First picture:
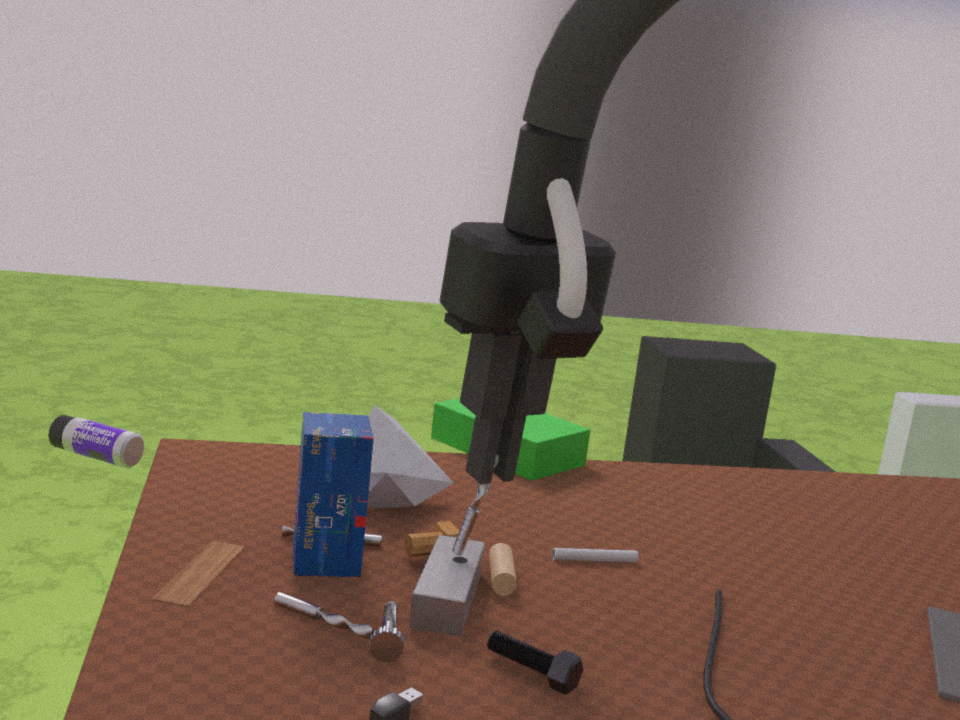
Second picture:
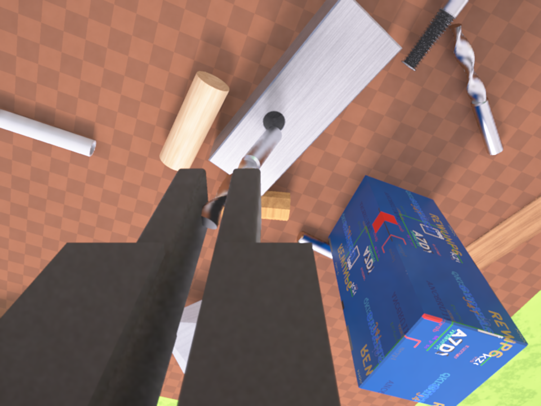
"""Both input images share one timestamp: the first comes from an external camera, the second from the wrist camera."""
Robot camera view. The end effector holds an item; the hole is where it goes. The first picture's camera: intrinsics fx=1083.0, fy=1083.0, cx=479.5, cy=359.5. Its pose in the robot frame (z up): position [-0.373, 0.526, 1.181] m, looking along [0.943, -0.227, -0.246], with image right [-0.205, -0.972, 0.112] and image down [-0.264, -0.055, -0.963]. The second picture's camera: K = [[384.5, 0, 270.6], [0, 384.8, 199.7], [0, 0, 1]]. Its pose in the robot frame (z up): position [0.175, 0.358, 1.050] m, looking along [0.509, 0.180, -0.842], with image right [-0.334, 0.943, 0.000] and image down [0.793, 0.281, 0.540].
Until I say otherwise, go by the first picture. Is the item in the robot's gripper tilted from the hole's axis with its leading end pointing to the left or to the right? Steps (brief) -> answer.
Leading end at [456, 553]
30 mm back along its center line: [474, 509]
If it were straight, that would be at [462, 508]
The difference has a component of 12.1 px to the right
At about 1.61 px/mm, that's 12.1 / 1.61 = 7.5 mm
Its tail end leans asin(7.5 / 30) = 14° that way, so its leading end points to the left
Final answer: Left

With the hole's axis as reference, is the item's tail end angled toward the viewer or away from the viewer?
Away

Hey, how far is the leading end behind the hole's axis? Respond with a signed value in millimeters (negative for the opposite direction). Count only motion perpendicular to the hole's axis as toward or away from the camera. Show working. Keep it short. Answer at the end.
The first picture: leading end at [456, 553], hole at [460, 559]
The second picture: leading end at [274, 134], hole at [273, 122]
Let g be the gap along the axis, d the offset away from the first picture's camera, and s the offset to the right in the first picture
s ≈ -2.4 mm
In the first picture it looks 3.7 mm out along the axis: 0.91 g + 0.42 d = 3.7
In the second picture it looks 5.0 mm out along the axis: 0.36 g + 0.77 d - 0.53 s = 5.0
Solving: g = 2.3 mm, d = 3.7 mm
Final answer: 3.7
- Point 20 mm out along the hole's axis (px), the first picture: [463, 530]
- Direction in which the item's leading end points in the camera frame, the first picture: [-0.36, 0.93, 0.08]
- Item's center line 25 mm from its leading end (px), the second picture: [254, 159]
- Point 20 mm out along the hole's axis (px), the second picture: [274, 141]
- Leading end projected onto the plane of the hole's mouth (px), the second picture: [274, 131]
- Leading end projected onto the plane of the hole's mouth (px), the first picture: [456, 556]

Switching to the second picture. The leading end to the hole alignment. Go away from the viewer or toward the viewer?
Toward

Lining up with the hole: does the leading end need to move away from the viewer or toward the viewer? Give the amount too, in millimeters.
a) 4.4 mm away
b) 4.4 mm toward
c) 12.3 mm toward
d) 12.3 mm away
b
